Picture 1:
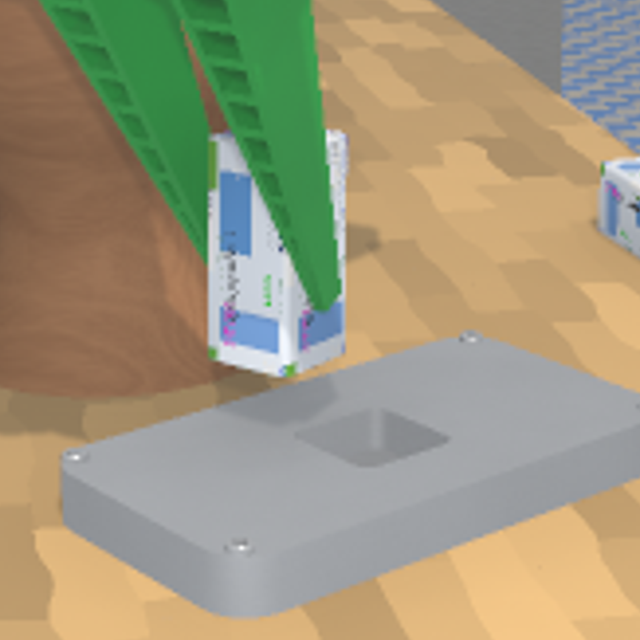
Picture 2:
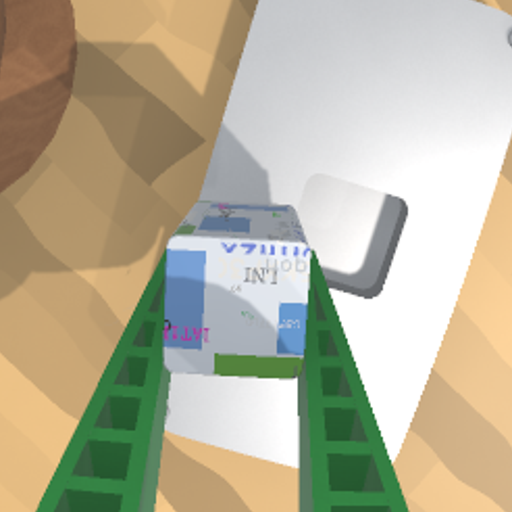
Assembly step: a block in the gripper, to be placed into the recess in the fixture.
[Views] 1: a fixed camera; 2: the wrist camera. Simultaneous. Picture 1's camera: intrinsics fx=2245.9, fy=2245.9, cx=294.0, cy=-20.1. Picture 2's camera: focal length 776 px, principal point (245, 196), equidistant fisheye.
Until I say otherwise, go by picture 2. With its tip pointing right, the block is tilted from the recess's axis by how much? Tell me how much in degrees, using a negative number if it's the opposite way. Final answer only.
0

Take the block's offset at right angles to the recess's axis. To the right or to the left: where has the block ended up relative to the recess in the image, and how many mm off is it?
To the left, 26 mm

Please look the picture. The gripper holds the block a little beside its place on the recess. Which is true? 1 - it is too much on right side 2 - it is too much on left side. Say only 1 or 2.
2

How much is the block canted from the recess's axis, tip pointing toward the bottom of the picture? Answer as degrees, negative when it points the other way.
2

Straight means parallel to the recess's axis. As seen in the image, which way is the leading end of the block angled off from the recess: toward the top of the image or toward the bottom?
bottom

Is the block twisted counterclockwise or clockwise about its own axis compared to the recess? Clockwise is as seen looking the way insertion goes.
counterclockwise

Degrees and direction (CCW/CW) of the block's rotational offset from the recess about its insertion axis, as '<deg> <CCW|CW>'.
14 CCW

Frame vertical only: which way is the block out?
Toward the bottom

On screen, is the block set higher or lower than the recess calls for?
lower
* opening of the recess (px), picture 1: (372, 437)
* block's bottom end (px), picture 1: (276, 355)
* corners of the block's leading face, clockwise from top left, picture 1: (204, 358), (267, 333), (348, 352), (286, 379)
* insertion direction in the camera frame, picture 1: [0.01, 0.98, 0.18]
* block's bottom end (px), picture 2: (242, 253)
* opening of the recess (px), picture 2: (345, 237)
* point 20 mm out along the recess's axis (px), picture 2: (354, 253)
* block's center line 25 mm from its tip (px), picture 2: (239, 275)
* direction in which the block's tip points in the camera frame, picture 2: [0.02, -0.10, 0.99]
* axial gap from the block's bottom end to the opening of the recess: 15 mm
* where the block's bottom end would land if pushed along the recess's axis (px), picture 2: (243, 241)
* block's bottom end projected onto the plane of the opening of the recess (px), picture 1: (277, 415)
